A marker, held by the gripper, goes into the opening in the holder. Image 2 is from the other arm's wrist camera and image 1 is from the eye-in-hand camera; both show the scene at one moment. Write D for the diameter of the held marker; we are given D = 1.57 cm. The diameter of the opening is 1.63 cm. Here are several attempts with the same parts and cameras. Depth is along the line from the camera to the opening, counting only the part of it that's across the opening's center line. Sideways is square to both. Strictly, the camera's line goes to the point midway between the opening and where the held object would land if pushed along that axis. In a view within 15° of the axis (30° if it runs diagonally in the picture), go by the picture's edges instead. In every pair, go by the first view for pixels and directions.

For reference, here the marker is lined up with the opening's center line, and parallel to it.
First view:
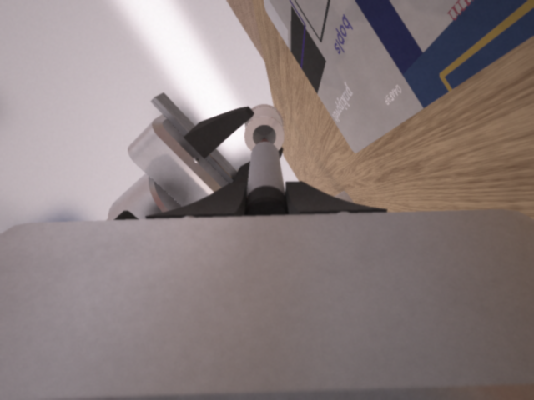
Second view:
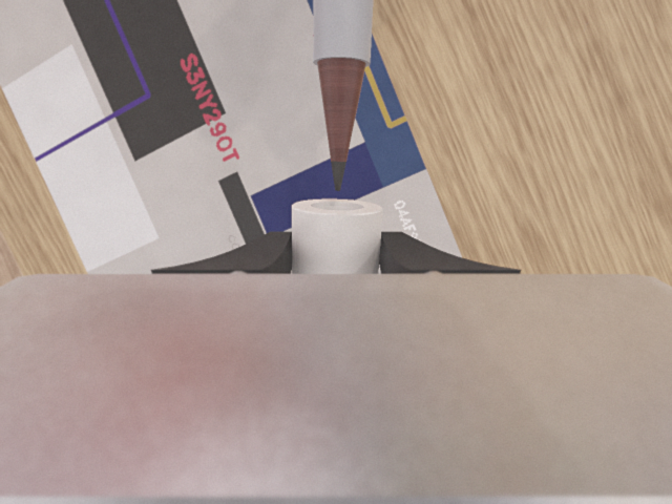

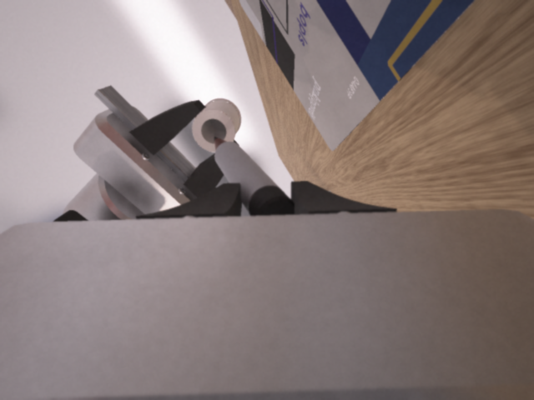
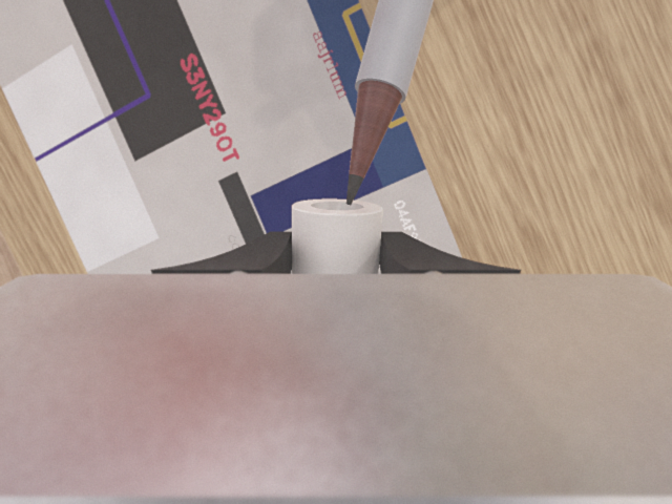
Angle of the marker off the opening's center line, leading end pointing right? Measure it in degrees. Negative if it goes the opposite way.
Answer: -18
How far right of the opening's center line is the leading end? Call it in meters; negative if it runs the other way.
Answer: +0.0026
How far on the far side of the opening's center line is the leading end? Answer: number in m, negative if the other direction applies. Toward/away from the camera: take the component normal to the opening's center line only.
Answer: +0.0030
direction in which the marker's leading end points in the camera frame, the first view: [-0.37, -0.46, 0.81]

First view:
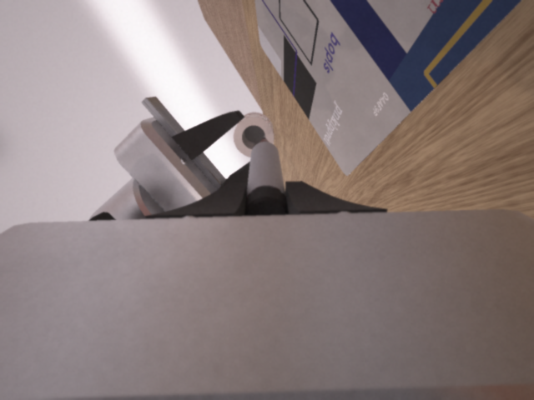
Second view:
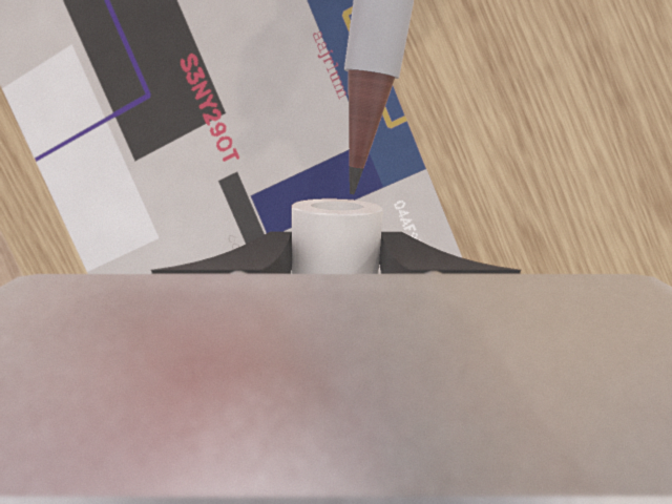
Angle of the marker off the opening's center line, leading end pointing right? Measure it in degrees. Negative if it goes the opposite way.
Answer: +1
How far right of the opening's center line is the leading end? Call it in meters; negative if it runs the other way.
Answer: +0.0072
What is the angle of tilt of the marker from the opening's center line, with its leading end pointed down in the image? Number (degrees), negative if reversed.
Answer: -9
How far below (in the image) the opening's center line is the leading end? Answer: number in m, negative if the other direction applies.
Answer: +0.0003
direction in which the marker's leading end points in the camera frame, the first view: [-0.02, -0.47, 0.88]

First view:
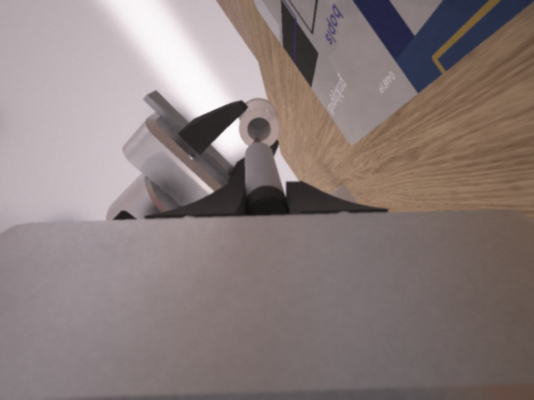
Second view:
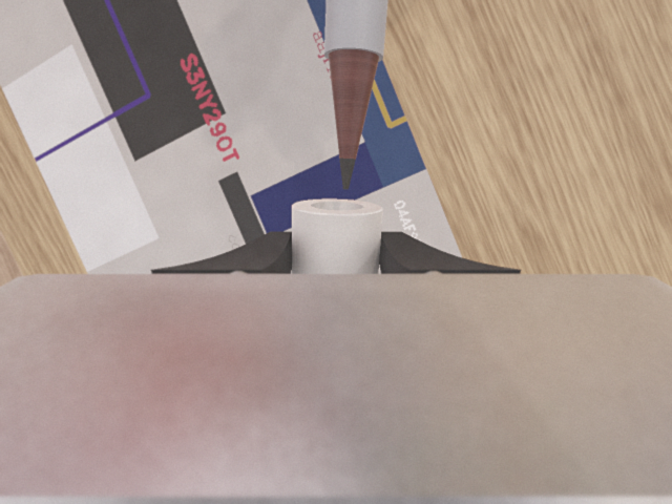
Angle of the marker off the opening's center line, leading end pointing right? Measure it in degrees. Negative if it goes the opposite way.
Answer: -2
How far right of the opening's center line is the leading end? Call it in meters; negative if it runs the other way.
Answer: -0.0020
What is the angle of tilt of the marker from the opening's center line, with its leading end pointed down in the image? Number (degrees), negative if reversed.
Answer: 0
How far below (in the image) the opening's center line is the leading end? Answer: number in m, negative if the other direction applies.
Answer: +0.0048
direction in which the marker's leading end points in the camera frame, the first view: [-0.07, -0.47, 0.88]

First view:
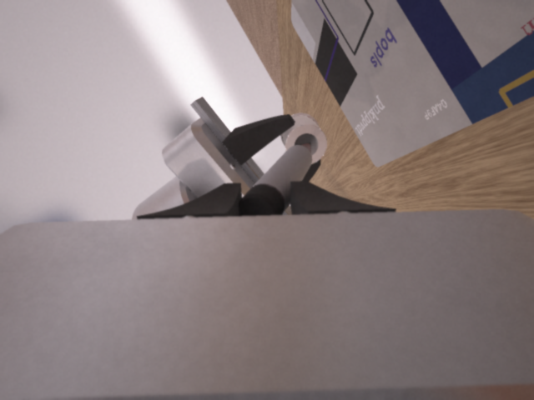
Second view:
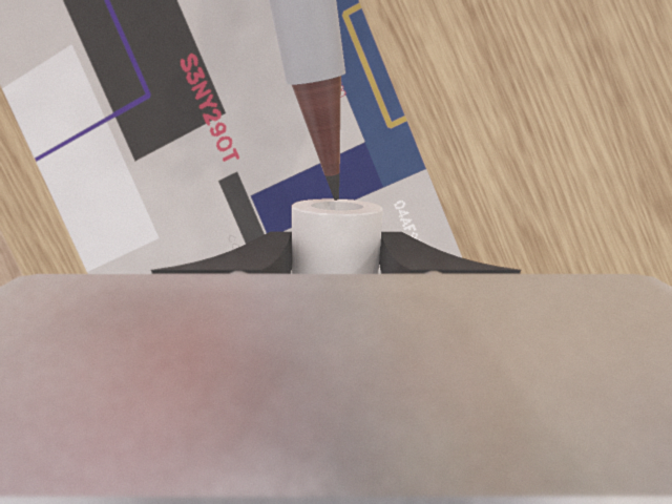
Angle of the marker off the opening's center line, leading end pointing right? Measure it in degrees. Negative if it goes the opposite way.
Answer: +16
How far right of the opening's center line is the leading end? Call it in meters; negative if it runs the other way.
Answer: +0.0026
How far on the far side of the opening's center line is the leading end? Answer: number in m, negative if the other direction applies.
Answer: -0.0005
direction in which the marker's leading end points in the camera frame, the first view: [0.32, -0.42, 0.85]

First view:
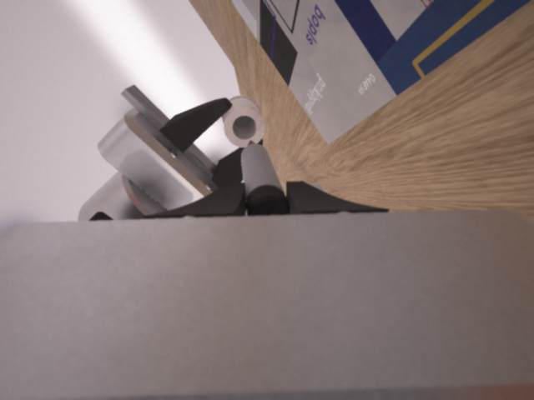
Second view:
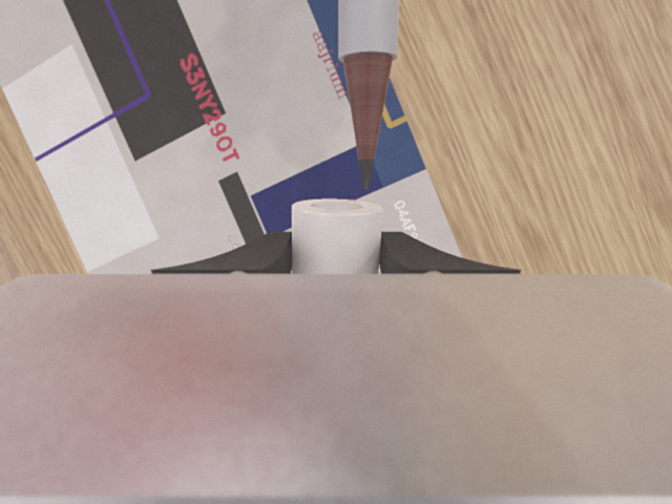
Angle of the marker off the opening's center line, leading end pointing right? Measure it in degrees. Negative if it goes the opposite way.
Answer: +1
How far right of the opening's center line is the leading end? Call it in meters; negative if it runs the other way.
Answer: +0.0017
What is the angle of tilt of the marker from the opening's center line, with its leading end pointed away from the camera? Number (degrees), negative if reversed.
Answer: +2
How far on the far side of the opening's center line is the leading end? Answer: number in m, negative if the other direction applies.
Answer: +0.0085
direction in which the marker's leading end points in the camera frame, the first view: [-0.12, -0.45, 0.89]
